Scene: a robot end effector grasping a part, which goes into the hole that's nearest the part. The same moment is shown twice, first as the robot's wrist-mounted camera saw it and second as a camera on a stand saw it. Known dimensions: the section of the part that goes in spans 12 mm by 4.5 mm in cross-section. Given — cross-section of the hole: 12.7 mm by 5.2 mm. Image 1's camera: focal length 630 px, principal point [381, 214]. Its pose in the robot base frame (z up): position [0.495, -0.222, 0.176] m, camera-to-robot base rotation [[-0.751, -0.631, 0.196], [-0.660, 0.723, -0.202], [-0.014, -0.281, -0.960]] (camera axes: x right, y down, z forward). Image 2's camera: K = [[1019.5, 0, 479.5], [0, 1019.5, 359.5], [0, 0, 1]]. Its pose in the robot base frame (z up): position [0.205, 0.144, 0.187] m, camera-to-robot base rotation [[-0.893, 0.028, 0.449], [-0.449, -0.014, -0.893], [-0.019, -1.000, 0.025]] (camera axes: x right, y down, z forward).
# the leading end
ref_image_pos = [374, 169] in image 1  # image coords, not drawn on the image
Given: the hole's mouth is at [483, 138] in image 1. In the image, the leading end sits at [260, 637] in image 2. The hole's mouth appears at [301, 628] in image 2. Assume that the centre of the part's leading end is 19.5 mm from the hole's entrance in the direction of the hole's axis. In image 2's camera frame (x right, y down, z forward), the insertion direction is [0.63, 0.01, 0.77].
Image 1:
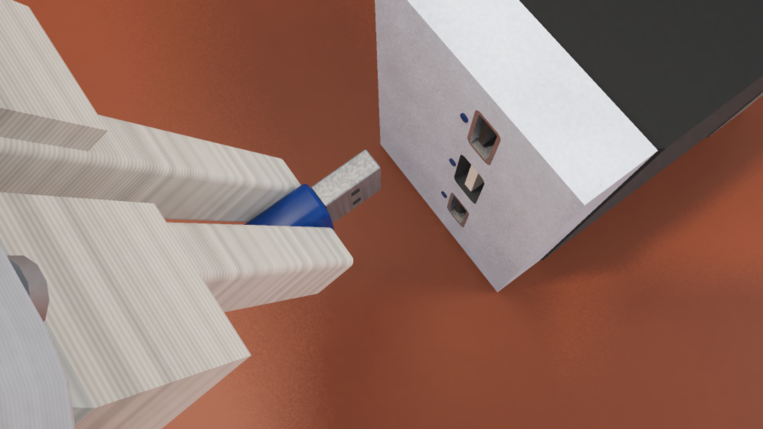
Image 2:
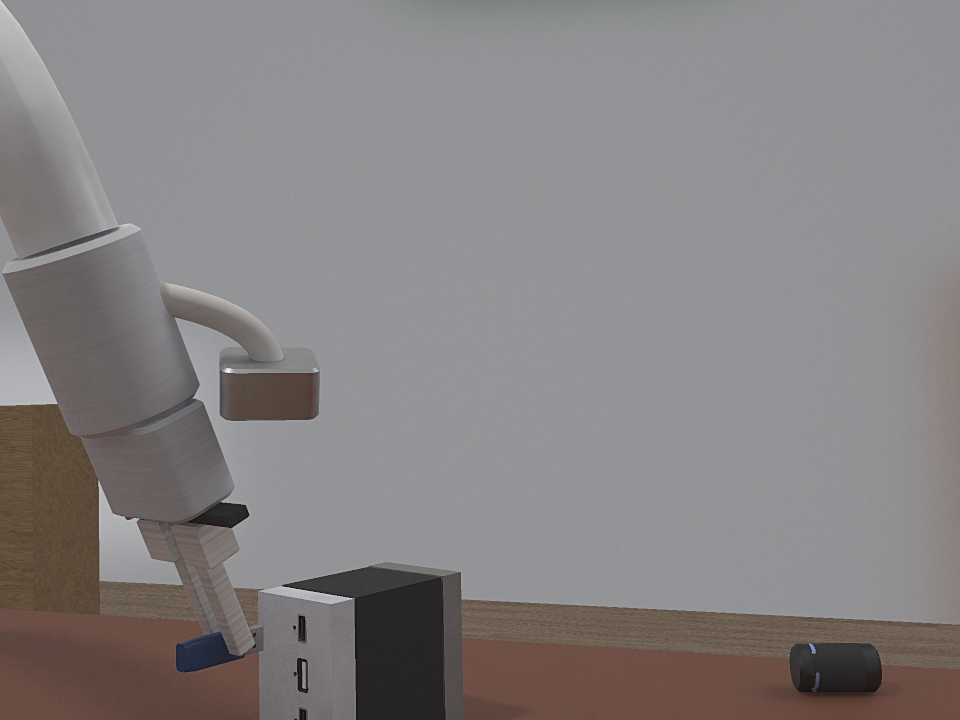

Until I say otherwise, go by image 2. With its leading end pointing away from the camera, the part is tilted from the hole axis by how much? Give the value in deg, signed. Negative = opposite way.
1

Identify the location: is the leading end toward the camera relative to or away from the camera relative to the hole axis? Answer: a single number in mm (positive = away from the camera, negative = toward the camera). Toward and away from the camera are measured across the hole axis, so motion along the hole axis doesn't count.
7.5

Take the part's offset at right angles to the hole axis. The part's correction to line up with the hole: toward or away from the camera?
Toward
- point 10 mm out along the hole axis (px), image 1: [440, 169]
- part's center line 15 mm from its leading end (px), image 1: [307, 216]
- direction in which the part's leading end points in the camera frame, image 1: [0.80, -0.58, 0.16]
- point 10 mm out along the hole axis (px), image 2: [286, 632]
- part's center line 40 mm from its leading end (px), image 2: [191, 655]
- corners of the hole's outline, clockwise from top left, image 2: [298, 615], [305, 616], [305, 642], [298, 640]
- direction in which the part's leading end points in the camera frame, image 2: [0.62, 0.01, 0.78]
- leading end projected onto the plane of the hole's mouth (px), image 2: [292, 629]
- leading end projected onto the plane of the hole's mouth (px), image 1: [457, 112]

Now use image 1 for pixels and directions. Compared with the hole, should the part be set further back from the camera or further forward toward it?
Further forward

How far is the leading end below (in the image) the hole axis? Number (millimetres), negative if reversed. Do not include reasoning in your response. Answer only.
-6.8
